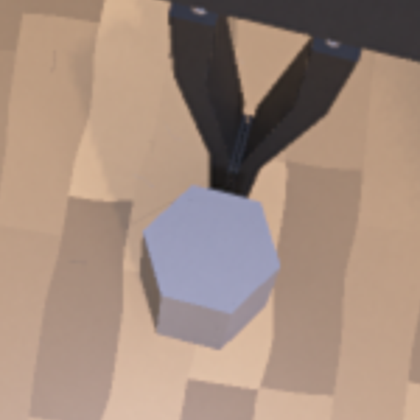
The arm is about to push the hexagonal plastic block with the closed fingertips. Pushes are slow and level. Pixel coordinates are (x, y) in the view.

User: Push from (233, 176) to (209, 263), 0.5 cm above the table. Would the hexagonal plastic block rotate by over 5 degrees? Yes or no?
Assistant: No
